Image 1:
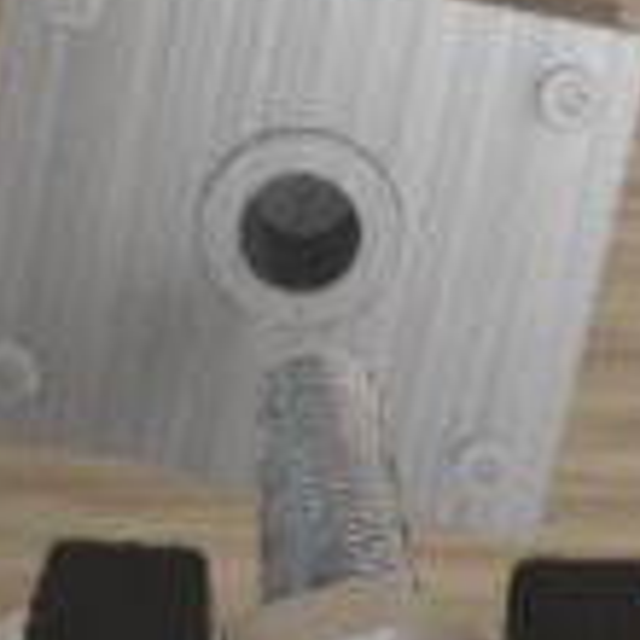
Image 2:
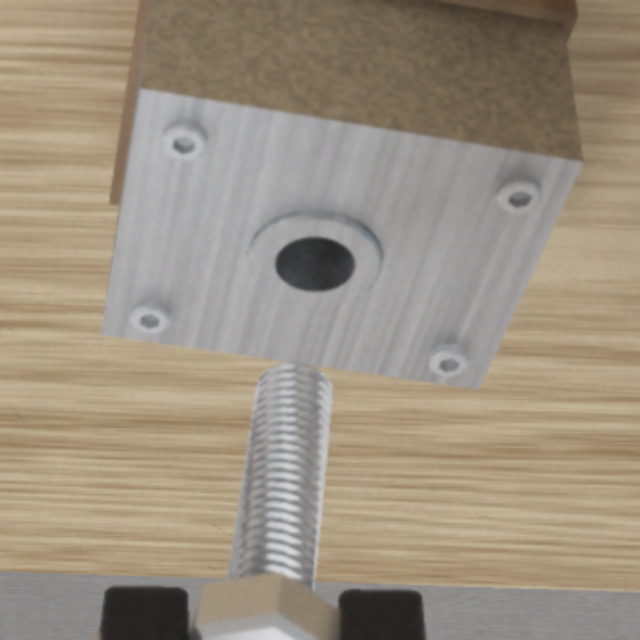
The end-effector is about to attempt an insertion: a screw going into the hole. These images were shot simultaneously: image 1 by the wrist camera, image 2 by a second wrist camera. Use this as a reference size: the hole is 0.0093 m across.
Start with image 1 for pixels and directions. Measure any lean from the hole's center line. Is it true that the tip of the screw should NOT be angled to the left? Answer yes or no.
yes
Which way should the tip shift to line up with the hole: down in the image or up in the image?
Up
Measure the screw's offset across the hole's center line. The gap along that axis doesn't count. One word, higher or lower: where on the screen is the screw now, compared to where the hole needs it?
lower
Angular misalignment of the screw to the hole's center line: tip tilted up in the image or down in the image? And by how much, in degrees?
Up, 9°
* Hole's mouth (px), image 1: [299, 233]
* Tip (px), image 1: [319, 400]
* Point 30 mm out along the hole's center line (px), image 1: [286, 342]
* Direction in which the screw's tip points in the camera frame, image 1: [-0.06, -0.23, 0.97]
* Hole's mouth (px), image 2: [315, 264]
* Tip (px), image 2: [294, 388]
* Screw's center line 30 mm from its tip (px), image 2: [266, 617]
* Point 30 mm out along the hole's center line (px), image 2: [310, 478]
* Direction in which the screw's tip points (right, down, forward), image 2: [0.08, -0.63, 0.77]
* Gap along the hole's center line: 23 mm
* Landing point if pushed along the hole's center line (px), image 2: [299, 229]
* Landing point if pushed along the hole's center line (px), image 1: [323, 308]
